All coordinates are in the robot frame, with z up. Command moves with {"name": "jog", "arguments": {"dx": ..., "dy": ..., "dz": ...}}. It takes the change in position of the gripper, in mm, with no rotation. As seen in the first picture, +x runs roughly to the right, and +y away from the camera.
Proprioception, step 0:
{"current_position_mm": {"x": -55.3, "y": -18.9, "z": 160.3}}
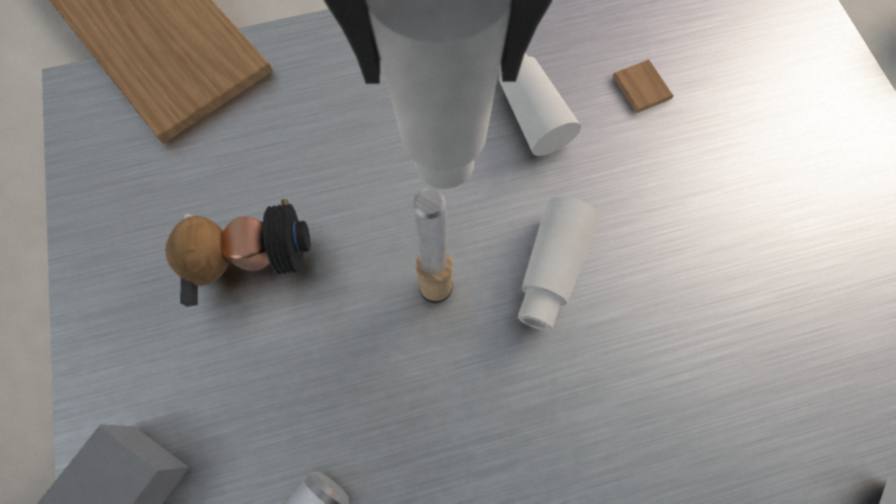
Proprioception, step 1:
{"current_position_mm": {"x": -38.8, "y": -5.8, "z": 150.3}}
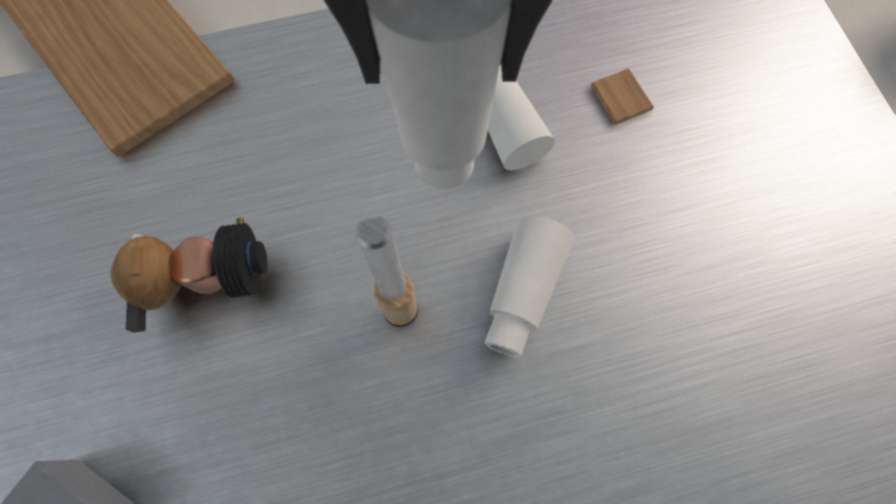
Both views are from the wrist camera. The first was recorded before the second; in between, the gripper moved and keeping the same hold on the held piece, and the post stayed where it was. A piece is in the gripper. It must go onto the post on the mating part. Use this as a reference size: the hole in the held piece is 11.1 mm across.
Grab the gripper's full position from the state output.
{"x": -38.8, "y": -5.8, "z": 150.3}
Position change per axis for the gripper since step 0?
{"x": 16.5, "y": 13.1, "z": -10.0}
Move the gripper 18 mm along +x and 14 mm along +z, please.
{"name": "jog", "arguments": {"dx": 18.0, "dy": 0.0, "dz": 14.0}}
